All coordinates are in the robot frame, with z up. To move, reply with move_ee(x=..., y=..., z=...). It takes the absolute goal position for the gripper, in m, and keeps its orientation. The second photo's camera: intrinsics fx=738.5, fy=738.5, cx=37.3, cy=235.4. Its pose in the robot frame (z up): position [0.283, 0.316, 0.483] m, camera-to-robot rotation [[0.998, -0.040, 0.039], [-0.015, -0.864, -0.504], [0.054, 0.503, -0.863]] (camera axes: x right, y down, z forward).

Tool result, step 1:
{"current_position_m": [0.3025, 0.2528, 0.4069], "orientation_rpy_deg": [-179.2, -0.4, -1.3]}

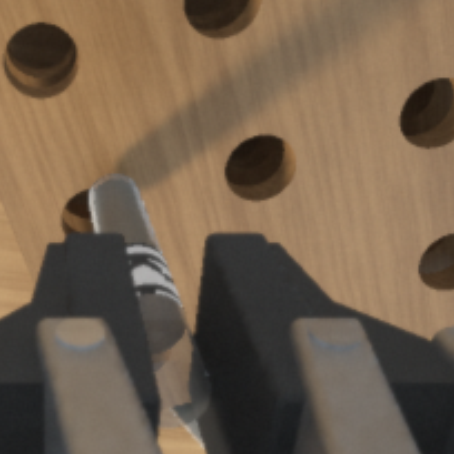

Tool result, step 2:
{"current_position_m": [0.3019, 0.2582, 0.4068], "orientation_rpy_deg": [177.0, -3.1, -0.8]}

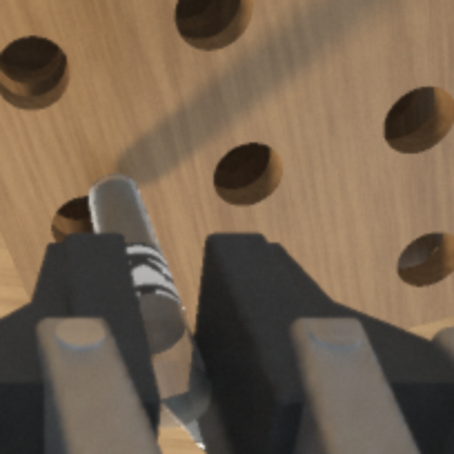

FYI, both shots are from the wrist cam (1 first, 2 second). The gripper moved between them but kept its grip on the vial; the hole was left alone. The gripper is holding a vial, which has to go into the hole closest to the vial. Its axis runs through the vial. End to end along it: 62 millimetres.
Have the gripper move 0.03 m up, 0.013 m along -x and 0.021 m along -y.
move_ee(x=0.2889, y=0.2372, z=0.4368)
